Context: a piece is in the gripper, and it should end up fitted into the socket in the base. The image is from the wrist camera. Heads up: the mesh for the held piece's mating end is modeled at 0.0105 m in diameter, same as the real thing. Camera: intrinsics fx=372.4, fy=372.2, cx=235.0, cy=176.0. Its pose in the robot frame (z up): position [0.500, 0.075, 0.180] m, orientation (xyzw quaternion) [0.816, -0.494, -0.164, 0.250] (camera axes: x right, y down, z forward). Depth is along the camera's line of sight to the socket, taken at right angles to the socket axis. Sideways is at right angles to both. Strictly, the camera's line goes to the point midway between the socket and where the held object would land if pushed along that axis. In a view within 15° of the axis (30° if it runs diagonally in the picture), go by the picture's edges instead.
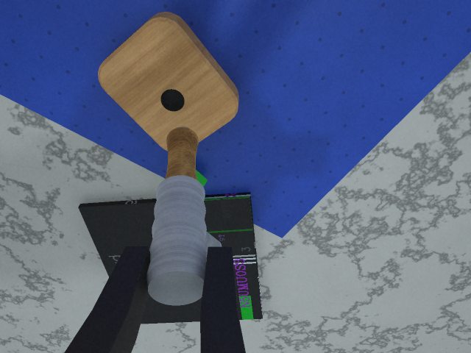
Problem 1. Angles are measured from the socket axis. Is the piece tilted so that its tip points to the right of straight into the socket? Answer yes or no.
no
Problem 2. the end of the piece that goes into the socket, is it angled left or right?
left
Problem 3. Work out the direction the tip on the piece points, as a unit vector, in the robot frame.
[0.01, 0.13, -0.99]
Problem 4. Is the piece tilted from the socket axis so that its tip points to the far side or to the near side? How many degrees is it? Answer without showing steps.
Near side, 2°
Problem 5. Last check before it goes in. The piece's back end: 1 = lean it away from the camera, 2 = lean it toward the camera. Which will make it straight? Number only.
2
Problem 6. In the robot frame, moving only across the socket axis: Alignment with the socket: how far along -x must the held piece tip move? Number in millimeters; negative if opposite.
-3.7
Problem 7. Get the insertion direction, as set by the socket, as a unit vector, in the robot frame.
[0.00, 0.00, -1.00]
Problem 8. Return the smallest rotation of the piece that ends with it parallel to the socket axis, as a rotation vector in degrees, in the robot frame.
[-8, 1, 0]
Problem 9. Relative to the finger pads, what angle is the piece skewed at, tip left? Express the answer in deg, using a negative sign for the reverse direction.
+6
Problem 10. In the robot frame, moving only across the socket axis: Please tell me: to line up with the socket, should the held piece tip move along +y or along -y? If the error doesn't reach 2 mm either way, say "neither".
+y
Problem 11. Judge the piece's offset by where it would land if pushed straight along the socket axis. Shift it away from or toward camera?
Toward
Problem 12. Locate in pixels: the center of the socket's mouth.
(172, 100)
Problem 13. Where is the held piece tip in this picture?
(182, 134)
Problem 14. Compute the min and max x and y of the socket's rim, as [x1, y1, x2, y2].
[160, 89, 184, 111]
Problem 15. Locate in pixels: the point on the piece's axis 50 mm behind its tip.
(180, 212)
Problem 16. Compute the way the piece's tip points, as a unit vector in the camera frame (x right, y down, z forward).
[-0.09, -0.63, 0.77]
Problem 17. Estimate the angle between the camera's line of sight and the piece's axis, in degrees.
32°
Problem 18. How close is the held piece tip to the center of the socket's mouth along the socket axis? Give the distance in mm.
19.5 mm
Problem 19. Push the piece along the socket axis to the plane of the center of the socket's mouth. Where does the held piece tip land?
(188, 115)
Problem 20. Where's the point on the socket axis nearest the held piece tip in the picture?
(165, 118)
